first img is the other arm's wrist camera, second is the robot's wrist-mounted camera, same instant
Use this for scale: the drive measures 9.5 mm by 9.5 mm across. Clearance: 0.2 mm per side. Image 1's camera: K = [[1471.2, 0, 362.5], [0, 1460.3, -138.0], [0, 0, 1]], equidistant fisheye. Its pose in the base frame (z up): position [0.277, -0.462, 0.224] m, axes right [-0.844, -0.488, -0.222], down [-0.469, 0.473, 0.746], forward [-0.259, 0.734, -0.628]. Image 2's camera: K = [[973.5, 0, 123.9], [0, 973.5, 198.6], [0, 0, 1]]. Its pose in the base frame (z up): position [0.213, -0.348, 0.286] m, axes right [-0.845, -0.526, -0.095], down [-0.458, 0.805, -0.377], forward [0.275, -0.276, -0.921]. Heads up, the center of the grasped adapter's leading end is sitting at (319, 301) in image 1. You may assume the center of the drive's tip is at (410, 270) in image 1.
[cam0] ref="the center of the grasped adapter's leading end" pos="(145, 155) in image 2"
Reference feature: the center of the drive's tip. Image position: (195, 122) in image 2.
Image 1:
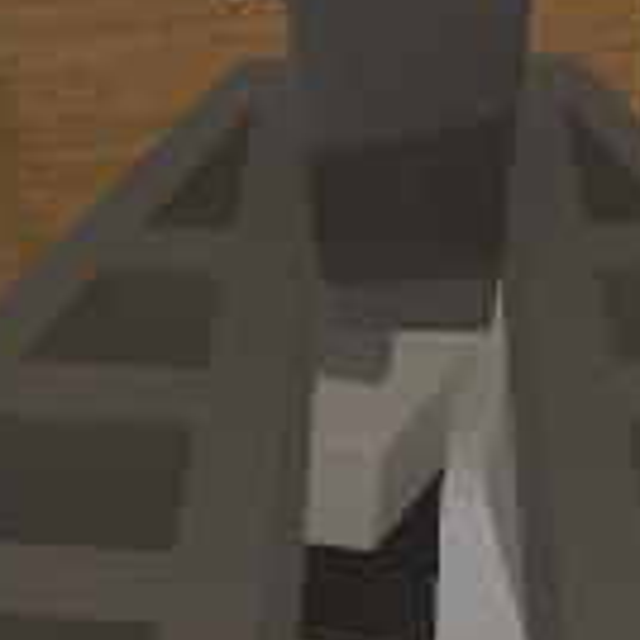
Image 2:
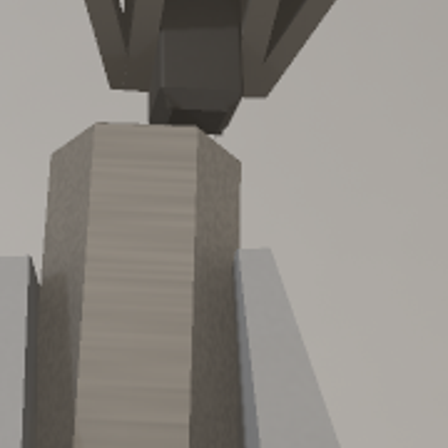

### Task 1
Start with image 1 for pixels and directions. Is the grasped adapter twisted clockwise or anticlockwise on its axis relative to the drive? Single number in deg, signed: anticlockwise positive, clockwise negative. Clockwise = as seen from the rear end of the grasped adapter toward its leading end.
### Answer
8
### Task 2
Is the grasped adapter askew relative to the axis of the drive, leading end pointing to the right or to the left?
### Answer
right
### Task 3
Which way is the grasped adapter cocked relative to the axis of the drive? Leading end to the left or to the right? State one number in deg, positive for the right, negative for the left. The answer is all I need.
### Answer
2
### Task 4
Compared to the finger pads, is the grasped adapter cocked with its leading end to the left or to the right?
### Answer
right
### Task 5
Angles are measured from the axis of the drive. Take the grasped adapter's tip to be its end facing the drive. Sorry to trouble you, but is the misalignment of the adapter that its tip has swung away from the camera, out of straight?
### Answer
No
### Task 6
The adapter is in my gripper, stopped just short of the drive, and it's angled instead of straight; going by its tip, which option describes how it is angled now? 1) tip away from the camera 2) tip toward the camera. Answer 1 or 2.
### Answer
2
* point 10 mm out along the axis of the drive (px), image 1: (410, 329)
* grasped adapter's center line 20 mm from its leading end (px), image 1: (323, 388)
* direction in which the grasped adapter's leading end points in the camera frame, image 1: [0.01, -0.60, -0.80]
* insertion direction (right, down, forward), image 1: [-0.03, -0.64, -0.77]
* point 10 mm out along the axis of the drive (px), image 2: (197, 204)
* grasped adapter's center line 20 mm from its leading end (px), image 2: (137, 334)
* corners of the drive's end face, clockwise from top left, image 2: (166, 104), (236, 108), (221, 138), (155, 134)
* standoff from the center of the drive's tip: 4.6 mm
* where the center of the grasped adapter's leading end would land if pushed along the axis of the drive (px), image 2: (145, 118)
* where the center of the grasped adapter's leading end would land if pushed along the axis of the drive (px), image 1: (315, 273)
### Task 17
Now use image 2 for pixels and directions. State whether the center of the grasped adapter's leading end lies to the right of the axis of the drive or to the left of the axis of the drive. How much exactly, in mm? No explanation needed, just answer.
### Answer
left, 5.6 mm
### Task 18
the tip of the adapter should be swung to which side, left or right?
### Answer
left
